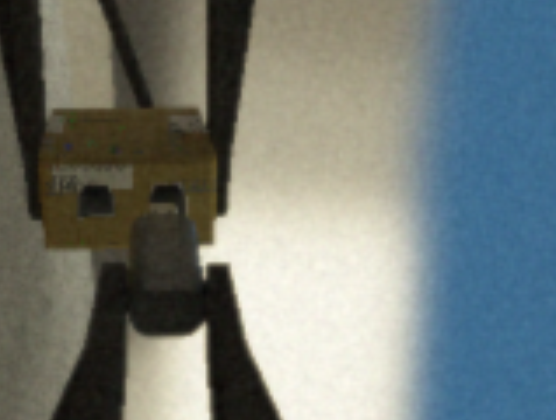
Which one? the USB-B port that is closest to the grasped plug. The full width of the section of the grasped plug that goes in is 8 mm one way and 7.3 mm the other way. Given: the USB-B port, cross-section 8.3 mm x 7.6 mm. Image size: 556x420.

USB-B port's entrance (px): (167, 199)
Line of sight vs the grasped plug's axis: 20°
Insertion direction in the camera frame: [-0.10, -0.42, 0.90]
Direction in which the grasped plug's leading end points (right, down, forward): [-0.07, -0.42, 0.90]
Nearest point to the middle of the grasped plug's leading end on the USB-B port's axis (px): (169, 209)
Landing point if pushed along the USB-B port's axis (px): (160, 207)
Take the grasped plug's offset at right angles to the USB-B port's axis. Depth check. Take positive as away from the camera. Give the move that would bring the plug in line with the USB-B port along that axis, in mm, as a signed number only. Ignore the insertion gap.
-1.7
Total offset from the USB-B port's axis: 2.6 mm
